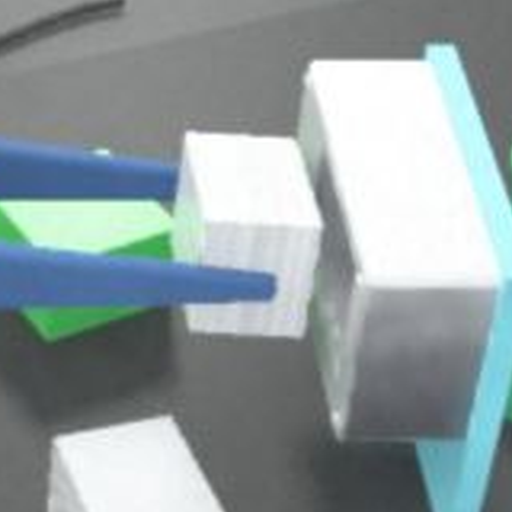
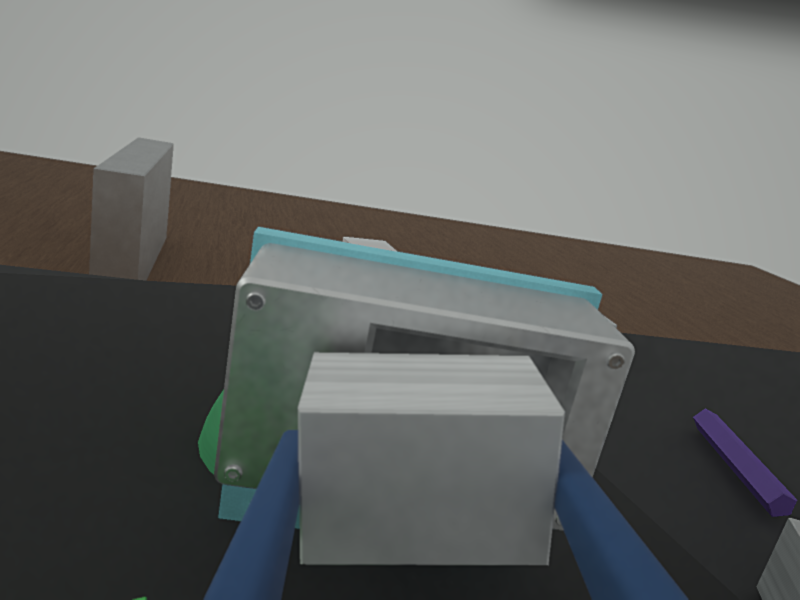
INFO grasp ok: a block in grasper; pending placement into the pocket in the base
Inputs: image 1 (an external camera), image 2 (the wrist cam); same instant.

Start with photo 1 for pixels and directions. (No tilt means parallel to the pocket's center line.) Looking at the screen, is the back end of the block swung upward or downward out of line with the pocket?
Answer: upward
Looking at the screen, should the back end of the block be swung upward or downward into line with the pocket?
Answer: downward
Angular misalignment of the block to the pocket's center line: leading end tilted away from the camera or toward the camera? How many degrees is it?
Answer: away, 0.8°
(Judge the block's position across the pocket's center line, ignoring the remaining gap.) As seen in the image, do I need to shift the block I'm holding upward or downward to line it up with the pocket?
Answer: downward
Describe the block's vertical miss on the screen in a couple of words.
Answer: Too far up
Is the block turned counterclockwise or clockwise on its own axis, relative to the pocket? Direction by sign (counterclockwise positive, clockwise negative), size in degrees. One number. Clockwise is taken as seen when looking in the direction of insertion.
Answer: 9.3
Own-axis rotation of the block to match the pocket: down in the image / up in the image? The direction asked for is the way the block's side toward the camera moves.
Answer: down
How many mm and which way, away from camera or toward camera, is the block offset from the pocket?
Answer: 10.5 mm away from the camera.
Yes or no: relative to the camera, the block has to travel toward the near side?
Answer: Yes
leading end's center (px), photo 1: [299, 236]
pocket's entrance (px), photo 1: [329, 259]
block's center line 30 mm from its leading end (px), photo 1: [199, 230]
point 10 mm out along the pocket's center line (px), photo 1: [295, 259]
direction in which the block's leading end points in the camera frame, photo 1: [1.00, 0.06, 0.03]
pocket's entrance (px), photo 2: [463, 410]
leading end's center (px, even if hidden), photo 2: [419, 420]
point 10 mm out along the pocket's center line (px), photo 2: [468, 429]
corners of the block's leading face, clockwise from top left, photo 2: [316, 354], [525, 357], [515, 481], [317, 479]
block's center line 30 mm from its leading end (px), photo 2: [427, 482]
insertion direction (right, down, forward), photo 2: [-0.05, -0.32, 0.94]
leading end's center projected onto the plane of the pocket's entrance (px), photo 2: [417, 407]
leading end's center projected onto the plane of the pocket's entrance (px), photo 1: [322, 236]
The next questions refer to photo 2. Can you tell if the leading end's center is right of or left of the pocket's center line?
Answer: left
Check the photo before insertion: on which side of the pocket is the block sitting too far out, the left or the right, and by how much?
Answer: The left, 12.0 mm
